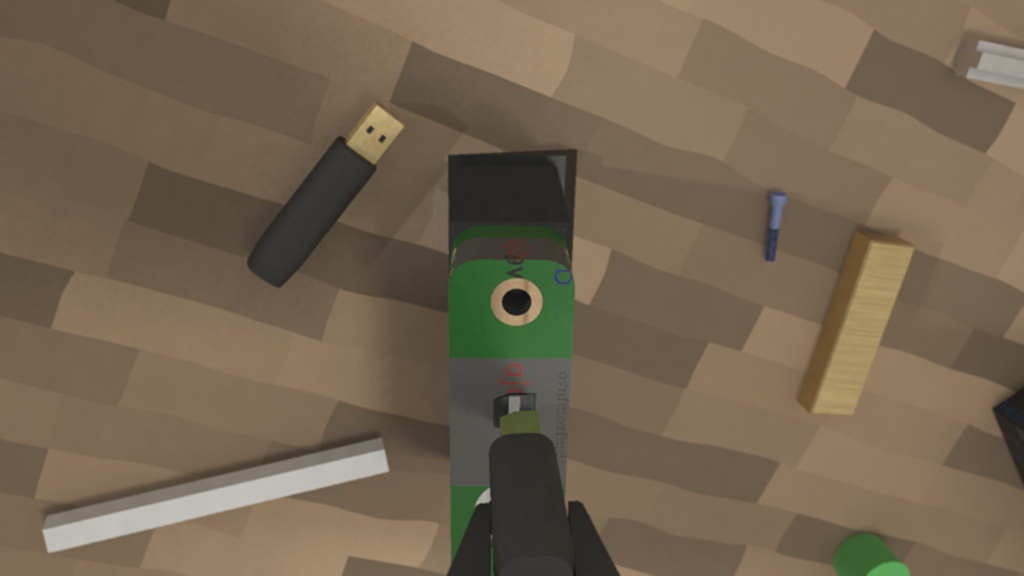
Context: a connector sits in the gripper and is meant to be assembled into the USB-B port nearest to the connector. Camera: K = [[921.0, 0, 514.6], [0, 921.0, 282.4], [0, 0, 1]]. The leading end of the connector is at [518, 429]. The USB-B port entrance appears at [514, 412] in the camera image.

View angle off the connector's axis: 26.8°
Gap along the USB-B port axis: 5.7 mm
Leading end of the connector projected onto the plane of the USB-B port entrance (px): [518, 414]
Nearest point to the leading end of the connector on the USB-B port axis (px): [514, 427]
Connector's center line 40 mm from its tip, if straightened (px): [526, 566]
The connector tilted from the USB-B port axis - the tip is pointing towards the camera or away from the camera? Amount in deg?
Away, 5.1°
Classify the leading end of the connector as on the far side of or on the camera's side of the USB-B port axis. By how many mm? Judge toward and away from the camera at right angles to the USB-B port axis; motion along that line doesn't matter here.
Far side, 0.4 mm
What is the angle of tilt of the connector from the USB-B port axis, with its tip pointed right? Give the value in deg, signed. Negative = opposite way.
-1.5
